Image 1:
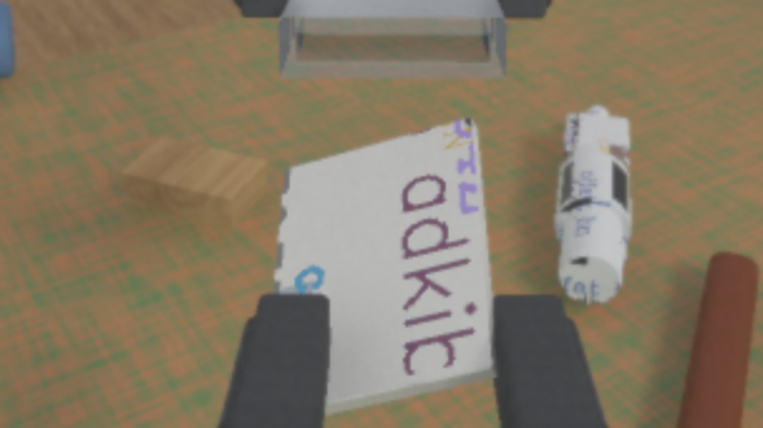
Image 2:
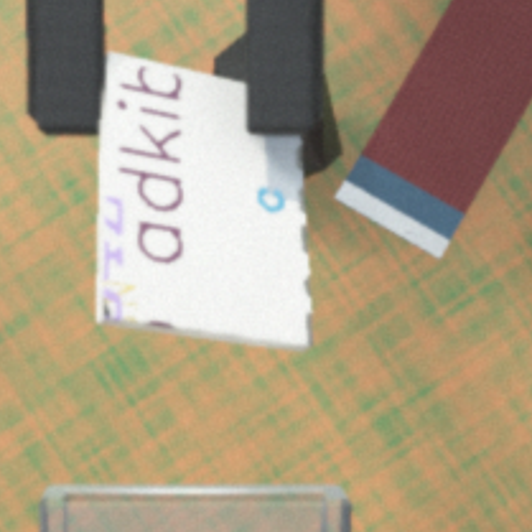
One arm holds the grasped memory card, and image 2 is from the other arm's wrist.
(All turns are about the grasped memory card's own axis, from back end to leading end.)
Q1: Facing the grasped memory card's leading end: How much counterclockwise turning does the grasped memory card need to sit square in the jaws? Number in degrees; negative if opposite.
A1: 22
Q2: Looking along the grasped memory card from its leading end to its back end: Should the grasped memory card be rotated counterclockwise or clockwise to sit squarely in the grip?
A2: Counterclockwise
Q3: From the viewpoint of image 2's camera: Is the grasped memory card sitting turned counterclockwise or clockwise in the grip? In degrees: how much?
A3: 22° clockwise
